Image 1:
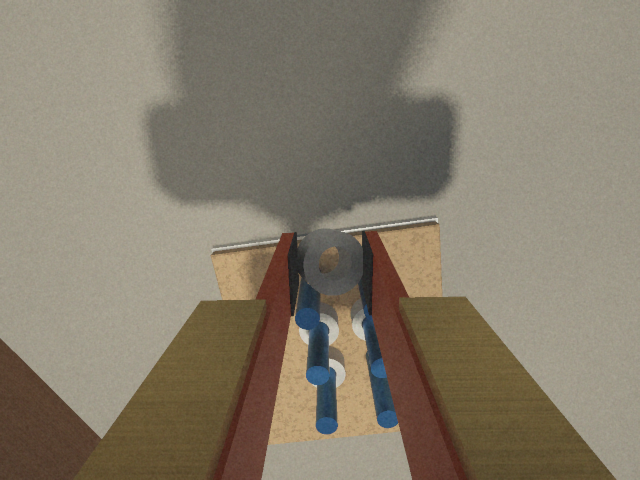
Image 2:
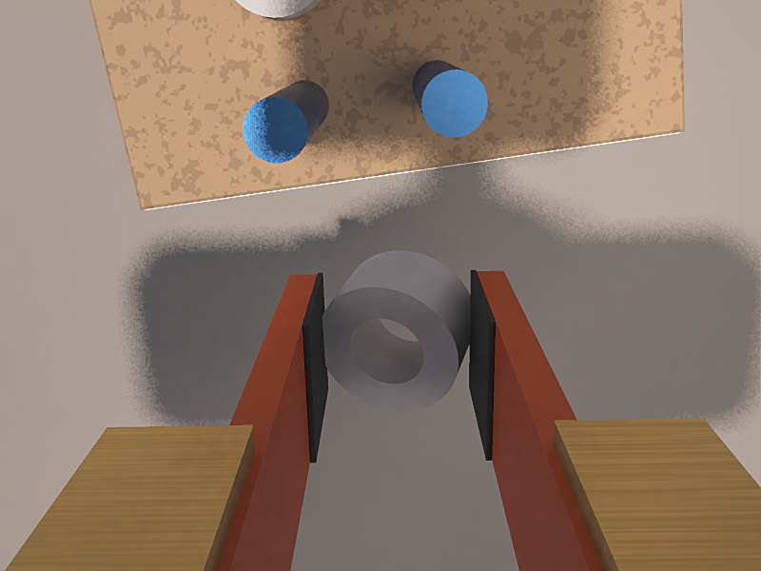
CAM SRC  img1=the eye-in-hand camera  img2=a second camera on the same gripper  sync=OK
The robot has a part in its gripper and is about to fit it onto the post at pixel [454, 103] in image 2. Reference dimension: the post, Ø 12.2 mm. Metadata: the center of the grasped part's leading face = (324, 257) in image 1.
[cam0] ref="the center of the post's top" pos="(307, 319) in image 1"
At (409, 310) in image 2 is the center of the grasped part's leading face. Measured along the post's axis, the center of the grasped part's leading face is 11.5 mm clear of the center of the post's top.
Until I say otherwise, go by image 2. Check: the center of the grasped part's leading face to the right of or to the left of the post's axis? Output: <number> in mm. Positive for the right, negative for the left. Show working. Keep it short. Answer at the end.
Leading end at (409, 310), post at (454, 103)
Gap along the axis ≈ 11.5 mm
Pushed straight on, it lands at (407, 291)
Its miss has a component of 42.8 px to the left
Scale that way ≈ 5.2 px/mm
Offset = 42.8 / 5.2 = 8.2 mm
Answer: -8.2
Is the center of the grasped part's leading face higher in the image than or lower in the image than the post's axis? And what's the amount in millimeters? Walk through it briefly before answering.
Leading end at (409, 310), post at (454, 103)
Gap along the axis ≈ 11.5 mm
Pushed straight on, it lands at (407, 291)
Its miss has a component of 187.1 px toward the bottom of the picture
Scale that way ≈ 5.12 px/mm
Offset = 187.1 / 5.12 = 36.5 mm
Answer: lower, 36.5 mm
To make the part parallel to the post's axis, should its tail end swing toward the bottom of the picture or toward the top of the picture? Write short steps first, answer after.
Leading end at (409, 310)
10 mm back along its center line: (393, 339)
If it were straight, that would be at (410, 330)
The difference has a component of 10.6 px toward the bottom of the picture
At about 5.35 px/mm, that's 10.6 / 5.35 = 2.0 mm
Its tail end leans asin(2.0 / 10) = 12° that way, so its leading end points toward the top of the picture
Answer: up
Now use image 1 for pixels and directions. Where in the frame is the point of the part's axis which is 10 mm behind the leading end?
(332, 261)
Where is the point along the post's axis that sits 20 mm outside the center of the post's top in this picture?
(305, 343)
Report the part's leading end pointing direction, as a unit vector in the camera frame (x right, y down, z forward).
[-0.29, -0.10, 0.95]
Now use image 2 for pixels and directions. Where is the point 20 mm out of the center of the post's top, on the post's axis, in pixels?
(465, 114)
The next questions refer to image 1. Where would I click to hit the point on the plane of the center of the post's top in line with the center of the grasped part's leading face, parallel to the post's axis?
(324, 248)
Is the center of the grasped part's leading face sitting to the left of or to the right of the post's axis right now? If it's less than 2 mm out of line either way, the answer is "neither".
right
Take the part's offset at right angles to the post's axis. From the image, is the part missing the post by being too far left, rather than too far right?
No
